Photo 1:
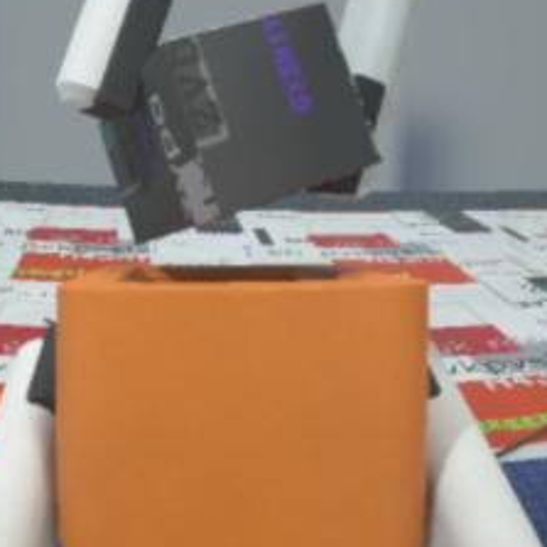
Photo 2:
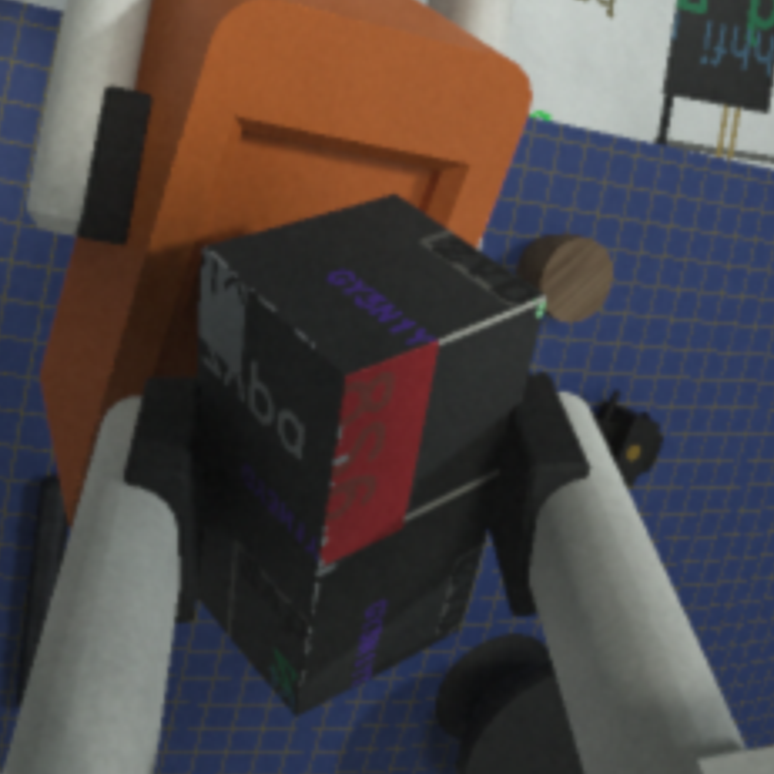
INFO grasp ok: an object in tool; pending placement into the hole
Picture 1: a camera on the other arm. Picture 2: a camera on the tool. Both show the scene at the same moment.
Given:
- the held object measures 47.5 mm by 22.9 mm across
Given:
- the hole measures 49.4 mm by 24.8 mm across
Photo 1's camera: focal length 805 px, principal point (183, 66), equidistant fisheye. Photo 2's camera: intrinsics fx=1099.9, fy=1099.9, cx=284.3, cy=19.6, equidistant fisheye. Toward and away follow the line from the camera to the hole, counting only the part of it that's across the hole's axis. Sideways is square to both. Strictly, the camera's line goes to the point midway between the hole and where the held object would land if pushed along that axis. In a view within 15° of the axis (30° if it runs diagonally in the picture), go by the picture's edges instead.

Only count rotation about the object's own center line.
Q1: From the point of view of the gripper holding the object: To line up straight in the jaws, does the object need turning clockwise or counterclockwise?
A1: counterclockwise
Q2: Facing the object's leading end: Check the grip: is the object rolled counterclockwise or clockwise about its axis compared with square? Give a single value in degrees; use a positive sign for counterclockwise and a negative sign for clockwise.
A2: +5.3
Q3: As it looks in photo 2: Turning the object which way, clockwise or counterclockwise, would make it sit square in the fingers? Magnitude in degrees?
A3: counterclockwise, 5.3 deg
